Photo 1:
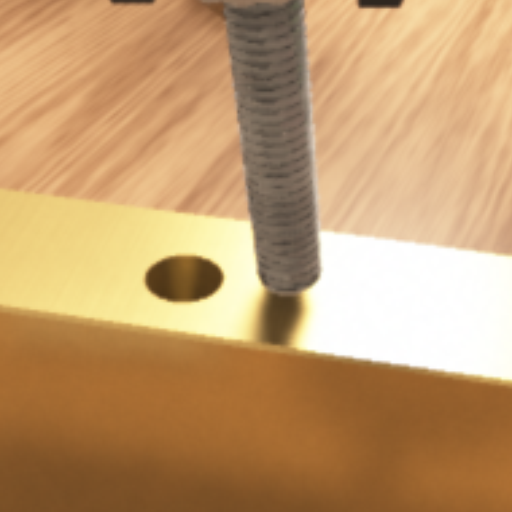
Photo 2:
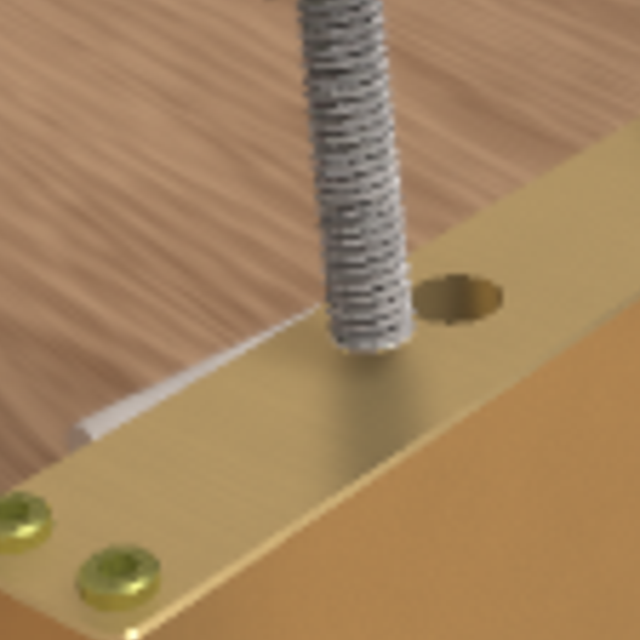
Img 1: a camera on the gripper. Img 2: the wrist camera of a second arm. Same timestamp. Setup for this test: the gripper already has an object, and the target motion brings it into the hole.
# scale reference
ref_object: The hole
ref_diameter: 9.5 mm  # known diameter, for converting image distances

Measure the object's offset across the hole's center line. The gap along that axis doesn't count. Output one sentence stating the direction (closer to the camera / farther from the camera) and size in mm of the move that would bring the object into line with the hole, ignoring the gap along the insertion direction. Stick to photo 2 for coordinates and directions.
Move it 10 mm farther from the camera.
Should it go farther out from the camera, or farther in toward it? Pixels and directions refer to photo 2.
Farther out from the camera, 10 mm.
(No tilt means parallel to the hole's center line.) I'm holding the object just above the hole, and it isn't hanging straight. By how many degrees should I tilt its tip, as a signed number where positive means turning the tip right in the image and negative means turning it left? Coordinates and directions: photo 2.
-2°
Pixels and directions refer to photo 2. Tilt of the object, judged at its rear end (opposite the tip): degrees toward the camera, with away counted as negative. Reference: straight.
-8°
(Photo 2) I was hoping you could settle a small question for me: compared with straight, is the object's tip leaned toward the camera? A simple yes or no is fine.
Yes
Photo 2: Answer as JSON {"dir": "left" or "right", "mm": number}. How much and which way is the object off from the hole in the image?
{"dir": "left", "mm": 8}
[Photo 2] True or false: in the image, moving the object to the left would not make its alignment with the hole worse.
False
